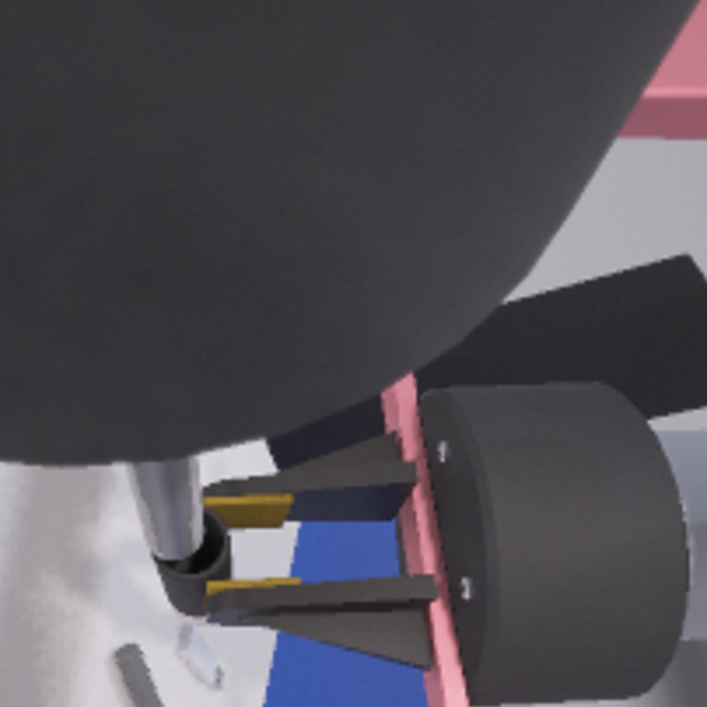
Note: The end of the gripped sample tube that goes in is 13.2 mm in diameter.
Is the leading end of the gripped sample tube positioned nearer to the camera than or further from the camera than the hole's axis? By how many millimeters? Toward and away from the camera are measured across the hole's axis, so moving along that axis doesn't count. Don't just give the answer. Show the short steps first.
Tip at (174, 532), hole at (190, 541)
Gap along the axis ≈ 23.9 mm
Pushed straight in, it lands at (181, 561)
Its miss has a component of 17.2 px nearer to the camera
Scale that way ≈ 3.99 px/mm
Offset = 17.2 / 3.99 = 4.3 mm
Answer: 4.3 mm nearer
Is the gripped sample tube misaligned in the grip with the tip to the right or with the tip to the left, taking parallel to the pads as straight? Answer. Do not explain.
Right
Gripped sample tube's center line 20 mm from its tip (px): (168, 499)
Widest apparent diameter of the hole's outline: 68 px
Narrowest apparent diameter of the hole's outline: 65 px
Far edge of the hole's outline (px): (182, 509)
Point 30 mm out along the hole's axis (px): (181, 501)
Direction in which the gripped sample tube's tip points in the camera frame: [0.02, 0.45, 0.89]
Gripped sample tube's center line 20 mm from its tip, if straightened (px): (166, 503)
